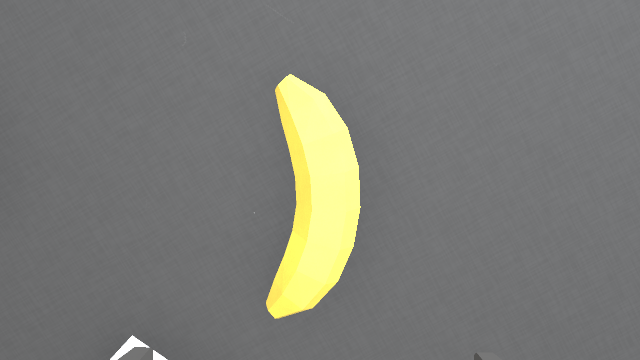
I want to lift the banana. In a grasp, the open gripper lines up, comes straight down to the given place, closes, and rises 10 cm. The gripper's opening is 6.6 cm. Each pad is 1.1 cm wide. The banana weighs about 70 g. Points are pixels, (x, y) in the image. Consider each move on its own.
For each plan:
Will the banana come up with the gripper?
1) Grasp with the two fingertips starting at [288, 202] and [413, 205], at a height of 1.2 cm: Yes.
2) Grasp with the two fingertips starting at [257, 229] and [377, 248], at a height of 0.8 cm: Yes.
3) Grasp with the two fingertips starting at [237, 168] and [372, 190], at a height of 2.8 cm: No.
